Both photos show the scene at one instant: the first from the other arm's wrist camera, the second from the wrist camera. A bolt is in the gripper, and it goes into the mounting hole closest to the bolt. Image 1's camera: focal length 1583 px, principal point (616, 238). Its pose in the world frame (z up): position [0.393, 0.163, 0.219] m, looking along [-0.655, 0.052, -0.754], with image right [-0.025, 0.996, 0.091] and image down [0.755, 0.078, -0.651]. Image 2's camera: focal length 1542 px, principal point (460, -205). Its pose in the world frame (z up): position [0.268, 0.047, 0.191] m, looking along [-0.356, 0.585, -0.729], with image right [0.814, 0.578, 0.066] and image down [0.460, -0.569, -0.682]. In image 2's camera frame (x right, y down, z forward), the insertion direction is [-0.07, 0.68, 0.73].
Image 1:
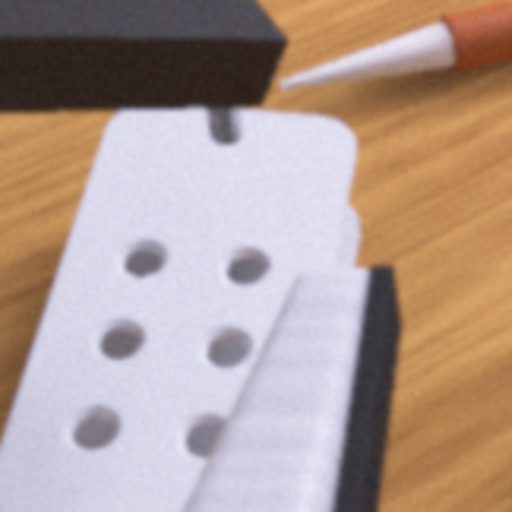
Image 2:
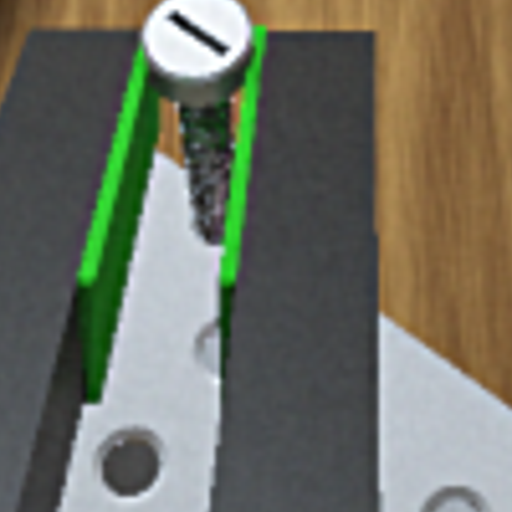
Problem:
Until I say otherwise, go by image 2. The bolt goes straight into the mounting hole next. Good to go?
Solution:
Yes. It's lined up and straight, so slide it straight in.
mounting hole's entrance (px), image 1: (244, 266)
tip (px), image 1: (227, 134)
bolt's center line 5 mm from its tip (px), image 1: (224, 114)
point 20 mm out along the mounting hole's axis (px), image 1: (235, 195)
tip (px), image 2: (216, 224)
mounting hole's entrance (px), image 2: (228, 349)
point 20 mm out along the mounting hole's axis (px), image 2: (222, 283)
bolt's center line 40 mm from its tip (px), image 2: (197, 36)
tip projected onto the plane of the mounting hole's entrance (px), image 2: (229, 349)
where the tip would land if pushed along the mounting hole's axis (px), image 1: (245, 266)
